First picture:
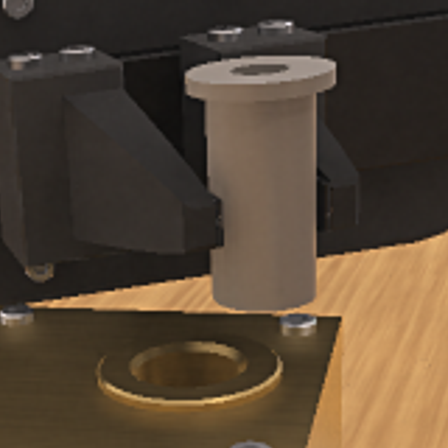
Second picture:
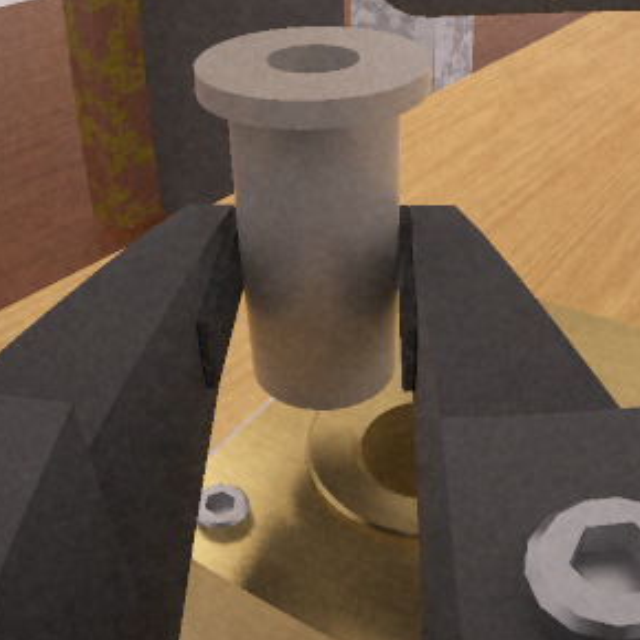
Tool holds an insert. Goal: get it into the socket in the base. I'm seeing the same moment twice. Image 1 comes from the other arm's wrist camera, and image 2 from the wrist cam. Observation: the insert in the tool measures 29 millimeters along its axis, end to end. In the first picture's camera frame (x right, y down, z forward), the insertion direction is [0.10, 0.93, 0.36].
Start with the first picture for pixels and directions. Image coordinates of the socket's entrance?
(188, 363)

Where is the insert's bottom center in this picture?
(264, 294)

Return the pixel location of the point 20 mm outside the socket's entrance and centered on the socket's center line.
(181, 215)

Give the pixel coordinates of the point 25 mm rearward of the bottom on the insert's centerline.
(260, 99)

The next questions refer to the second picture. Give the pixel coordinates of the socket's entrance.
(430, 440)

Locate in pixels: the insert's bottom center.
(324, 361)

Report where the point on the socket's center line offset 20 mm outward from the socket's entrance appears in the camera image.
(440, 269)

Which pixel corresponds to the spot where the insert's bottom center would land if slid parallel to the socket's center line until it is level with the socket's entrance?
(327, 427)

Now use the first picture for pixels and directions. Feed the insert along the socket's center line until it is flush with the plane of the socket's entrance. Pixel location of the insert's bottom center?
(265, 356)

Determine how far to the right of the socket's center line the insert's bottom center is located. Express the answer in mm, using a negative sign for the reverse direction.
9.9

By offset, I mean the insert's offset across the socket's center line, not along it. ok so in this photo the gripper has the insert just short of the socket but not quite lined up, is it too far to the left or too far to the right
too far to the right

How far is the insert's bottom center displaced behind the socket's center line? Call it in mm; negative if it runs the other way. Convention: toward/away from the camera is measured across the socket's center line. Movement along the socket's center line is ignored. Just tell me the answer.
1.7

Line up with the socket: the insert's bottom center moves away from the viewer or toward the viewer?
Toward

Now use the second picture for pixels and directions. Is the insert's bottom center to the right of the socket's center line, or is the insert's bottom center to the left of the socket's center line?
Left

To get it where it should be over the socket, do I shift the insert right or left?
right

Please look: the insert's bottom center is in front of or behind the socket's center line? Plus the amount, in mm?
Behind, 1.8 mm

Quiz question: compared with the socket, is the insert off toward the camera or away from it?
Away from it
